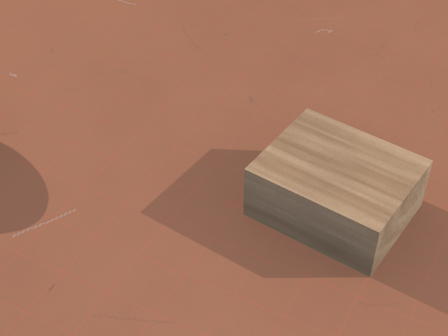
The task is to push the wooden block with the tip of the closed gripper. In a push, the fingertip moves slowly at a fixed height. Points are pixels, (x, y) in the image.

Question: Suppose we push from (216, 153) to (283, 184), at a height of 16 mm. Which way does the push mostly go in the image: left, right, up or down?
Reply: right

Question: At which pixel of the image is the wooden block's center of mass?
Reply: (336, 187)

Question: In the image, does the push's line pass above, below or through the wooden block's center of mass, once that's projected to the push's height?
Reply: Below it

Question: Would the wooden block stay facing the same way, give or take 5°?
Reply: No.
